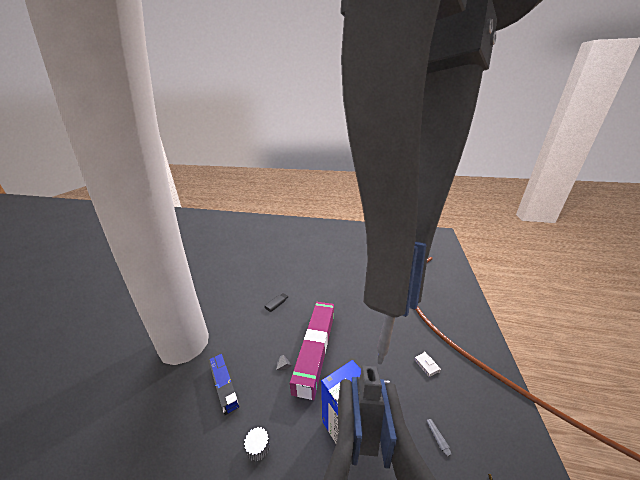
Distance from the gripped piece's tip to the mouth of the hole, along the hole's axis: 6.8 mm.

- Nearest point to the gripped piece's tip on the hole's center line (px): x=372, y=359
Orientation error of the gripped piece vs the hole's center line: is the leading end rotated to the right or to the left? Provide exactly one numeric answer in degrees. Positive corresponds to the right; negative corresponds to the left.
-5
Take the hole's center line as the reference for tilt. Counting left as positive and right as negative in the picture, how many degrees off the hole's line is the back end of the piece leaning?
-5°
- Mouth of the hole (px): x=371, y=374
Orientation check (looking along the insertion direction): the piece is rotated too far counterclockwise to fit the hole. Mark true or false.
False
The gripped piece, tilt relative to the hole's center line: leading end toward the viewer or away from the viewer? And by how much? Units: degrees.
2° away
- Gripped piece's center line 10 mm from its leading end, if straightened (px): x=382, y=337
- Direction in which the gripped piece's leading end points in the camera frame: [-0.15, 0.96, 0.23]
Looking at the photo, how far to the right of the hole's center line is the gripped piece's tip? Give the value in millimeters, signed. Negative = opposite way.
2.7
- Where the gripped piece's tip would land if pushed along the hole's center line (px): x=378, y=375
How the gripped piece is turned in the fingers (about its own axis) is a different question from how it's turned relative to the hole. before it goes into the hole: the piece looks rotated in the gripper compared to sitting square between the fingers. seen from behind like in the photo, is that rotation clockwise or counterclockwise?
counterclockwise
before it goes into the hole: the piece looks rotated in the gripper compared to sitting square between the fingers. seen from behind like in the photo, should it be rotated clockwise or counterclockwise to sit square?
clockwise
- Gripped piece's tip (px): x=379, y=360
